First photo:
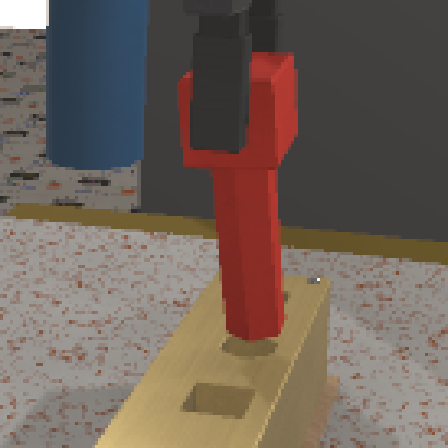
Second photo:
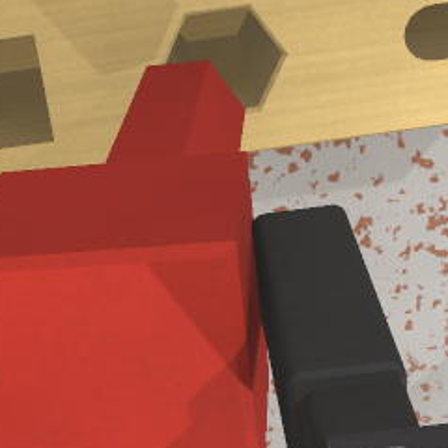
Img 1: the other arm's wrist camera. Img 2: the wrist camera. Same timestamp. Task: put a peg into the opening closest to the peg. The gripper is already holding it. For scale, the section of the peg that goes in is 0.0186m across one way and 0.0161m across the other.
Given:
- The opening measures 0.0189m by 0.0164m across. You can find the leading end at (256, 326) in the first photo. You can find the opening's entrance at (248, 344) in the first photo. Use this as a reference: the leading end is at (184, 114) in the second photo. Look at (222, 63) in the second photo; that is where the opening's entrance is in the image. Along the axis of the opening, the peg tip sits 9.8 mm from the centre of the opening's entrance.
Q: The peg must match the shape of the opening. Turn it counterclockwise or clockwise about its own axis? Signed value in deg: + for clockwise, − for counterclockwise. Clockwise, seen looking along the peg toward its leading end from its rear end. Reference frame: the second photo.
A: 0
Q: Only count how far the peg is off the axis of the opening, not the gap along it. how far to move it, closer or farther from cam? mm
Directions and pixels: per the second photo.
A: closer, 3.5 mm
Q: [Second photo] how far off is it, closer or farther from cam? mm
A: farther, 3.5 mm
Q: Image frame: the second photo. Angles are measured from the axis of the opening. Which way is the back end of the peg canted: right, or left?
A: It's canted left.
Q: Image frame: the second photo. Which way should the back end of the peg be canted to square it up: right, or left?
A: It should be canted right.
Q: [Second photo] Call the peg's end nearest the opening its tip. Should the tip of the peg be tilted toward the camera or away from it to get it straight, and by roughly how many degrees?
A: Toward the camera, 5°
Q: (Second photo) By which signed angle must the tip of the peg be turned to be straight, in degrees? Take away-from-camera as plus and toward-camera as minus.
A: -5°
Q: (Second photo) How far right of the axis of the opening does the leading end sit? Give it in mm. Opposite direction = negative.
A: -7.2
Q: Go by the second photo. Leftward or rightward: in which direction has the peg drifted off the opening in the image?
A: Leftward
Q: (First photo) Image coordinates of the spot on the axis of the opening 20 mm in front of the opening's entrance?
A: (250, 284)
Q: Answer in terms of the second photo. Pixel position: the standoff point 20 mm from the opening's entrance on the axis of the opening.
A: (233, 109)
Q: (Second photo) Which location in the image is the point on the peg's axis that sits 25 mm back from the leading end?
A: (167, 172)
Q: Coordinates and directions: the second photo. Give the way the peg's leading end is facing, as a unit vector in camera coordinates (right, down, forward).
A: [0.13, -0.42, 0.90]
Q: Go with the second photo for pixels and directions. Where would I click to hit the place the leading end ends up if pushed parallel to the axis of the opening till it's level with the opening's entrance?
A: (181, 92)
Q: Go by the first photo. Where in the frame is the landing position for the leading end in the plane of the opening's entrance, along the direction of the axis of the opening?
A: (255, 355)
